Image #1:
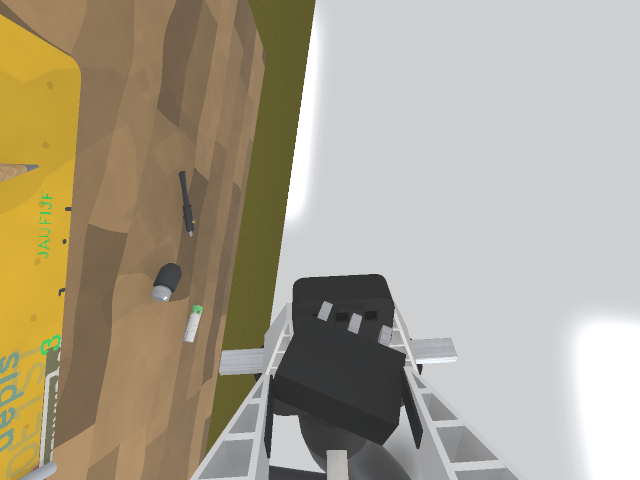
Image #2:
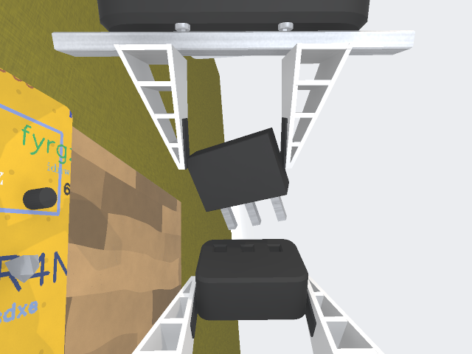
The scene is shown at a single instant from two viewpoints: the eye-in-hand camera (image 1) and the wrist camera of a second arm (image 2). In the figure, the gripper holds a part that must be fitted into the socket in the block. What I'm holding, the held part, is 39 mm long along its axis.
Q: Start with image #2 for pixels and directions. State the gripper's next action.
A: Swing the part's rear end 19° to the right and 2° away from the viewer, pivoting on its leading end. Turn it 16° anticlockwise, as seen from its rear end. Move the part 4 mm to the left and 8 mm toward the viewer. Then guide it straight in.
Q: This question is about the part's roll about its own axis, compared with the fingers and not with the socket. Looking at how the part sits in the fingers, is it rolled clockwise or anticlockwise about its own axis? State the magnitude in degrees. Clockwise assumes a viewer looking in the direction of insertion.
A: clockwise, 16°
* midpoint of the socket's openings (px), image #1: [341, 318]
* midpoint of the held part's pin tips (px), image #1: [356, 317]
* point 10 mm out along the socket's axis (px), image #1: [344, 336]
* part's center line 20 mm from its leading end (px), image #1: [344, 358]
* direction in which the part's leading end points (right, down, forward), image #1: [0.28, -0.51, 0.81]
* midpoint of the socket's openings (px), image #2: [247, 248]
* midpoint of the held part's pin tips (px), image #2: [257, 223]
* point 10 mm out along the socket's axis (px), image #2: [247, 227]
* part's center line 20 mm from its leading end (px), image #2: [242, 184]
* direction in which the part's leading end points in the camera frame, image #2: [0.33, 0.91, 0.26]
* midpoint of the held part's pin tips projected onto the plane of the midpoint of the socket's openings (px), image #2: [256, 239]
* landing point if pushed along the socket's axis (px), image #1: [353, 303]
